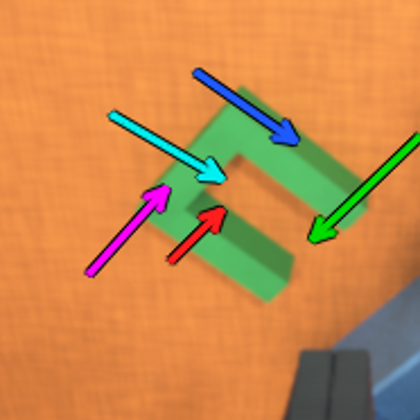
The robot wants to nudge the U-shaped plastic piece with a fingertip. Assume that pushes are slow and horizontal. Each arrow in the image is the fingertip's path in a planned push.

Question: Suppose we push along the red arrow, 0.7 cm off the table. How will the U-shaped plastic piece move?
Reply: It slides along with almost no turn.
